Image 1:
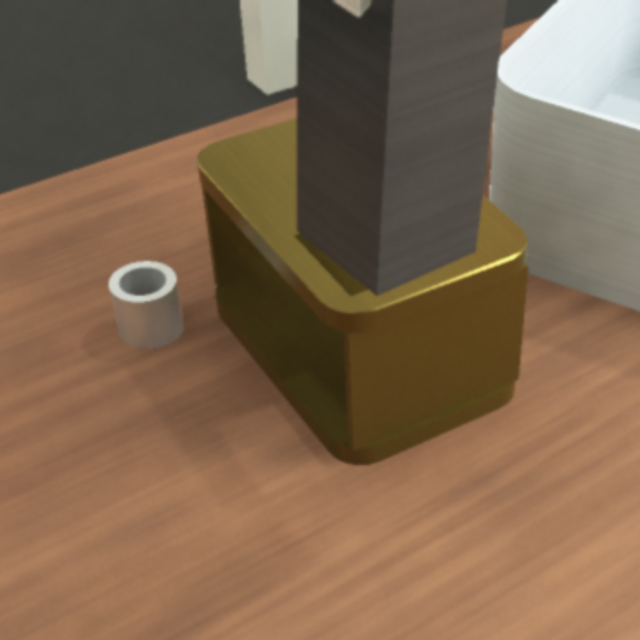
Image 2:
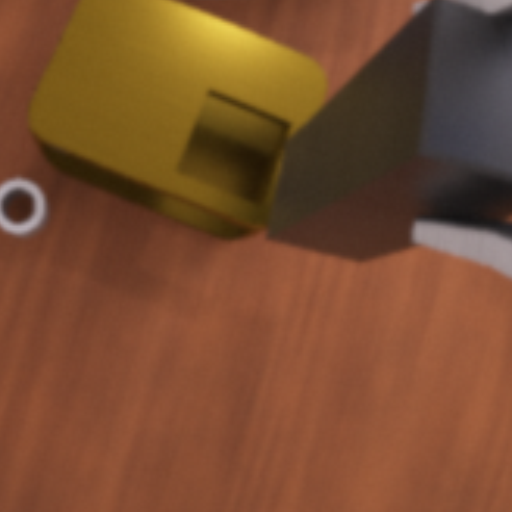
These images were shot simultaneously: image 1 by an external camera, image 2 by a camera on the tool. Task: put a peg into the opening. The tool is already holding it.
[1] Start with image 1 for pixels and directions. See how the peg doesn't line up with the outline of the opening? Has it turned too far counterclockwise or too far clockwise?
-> counterclockwise

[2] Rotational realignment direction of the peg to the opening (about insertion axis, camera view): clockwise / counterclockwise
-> clockwise

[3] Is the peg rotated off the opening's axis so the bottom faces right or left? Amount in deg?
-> left, 4 degrees

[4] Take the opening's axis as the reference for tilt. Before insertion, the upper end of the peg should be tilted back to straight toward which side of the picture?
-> Left

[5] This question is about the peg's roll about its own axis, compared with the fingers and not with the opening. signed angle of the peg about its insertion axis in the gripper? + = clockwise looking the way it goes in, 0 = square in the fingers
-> +16°

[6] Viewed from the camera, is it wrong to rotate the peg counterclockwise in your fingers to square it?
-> No

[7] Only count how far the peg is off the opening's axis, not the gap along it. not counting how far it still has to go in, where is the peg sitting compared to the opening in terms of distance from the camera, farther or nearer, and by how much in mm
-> nearer, 35.9 mm

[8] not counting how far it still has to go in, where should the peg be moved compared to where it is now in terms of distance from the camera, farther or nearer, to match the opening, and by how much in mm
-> farther, 35.9 mm
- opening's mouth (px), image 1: (371, 247)
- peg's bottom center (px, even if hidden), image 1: (386, 244)
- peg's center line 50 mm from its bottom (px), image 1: (396, 81)
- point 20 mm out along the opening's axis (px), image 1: (370, 193)
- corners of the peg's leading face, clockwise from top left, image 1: (302, 235), (394, 198), (469, 254), (377, 296)
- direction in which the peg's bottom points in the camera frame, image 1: [-0.12, 0.72, 0.68]
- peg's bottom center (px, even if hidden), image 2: (322, 203)
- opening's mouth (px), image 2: (235, 146)
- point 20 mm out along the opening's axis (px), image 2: (244, 134)
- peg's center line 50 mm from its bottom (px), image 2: (379, 169)
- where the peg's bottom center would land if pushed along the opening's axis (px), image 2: (302, 213)
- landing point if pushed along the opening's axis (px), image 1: (387, 321)

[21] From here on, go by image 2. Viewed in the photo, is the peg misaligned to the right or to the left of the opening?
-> Right
